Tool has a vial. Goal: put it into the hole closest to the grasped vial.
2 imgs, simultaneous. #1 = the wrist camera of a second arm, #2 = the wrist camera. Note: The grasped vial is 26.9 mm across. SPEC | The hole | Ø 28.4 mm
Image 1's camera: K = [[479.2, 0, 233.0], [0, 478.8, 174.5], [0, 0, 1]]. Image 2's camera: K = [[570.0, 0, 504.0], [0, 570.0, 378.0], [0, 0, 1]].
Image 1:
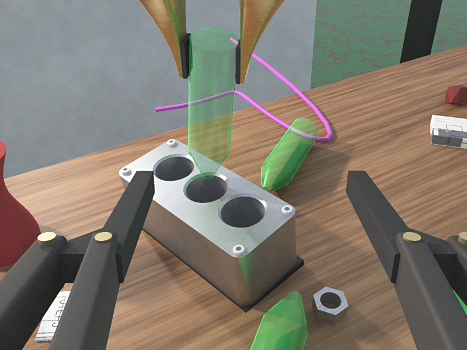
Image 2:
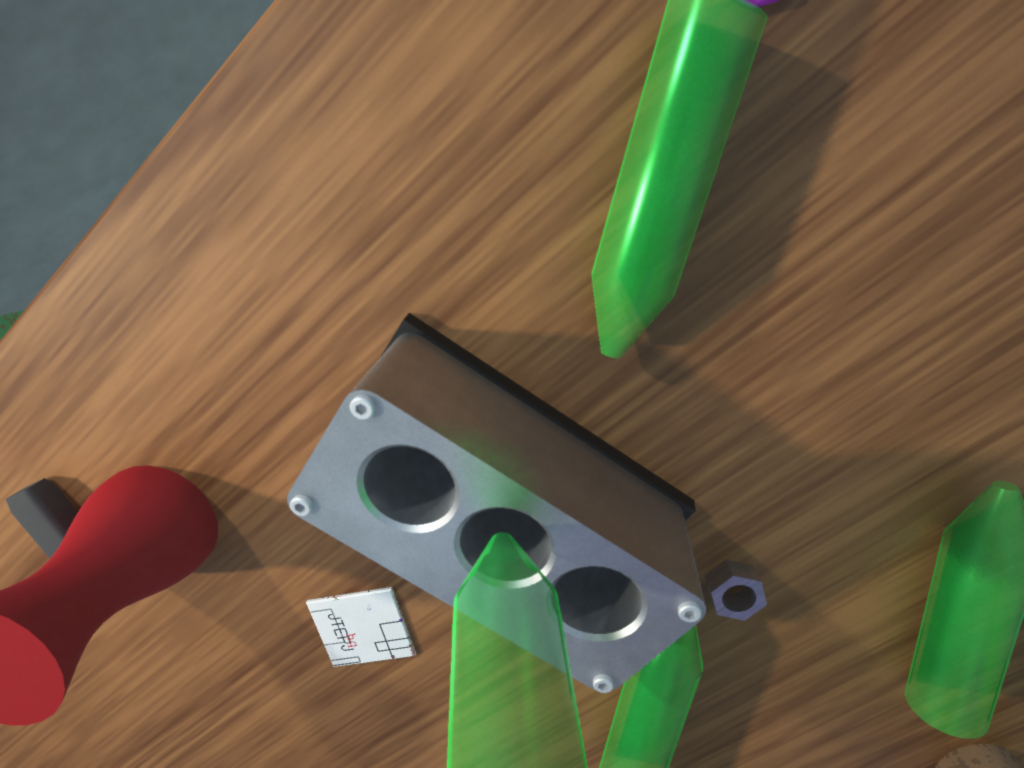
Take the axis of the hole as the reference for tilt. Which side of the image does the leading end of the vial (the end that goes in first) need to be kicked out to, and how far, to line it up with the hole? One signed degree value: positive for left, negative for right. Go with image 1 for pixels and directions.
-9°

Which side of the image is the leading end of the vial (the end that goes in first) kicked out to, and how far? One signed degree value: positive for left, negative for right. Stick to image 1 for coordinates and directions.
9°

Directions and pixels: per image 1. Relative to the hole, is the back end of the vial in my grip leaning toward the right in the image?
Yes

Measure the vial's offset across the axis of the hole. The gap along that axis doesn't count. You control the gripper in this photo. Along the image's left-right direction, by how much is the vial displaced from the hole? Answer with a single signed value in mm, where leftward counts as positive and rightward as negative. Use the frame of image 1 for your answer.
-2 mm

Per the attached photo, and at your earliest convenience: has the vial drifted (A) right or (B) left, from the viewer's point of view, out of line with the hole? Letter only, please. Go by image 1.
A

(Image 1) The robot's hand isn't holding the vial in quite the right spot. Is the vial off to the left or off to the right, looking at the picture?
It's off to the right.

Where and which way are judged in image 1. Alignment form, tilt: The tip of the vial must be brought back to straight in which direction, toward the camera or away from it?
The tip must be brought back 4° toward the camera.

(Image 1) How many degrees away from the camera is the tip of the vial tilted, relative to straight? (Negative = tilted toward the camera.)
4°

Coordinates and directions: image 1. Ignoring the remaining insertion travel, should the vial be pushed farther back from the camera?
No.

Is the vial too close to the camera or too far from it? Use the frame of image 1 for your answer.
Too far

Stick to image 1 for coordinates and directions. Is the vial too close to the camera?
No.
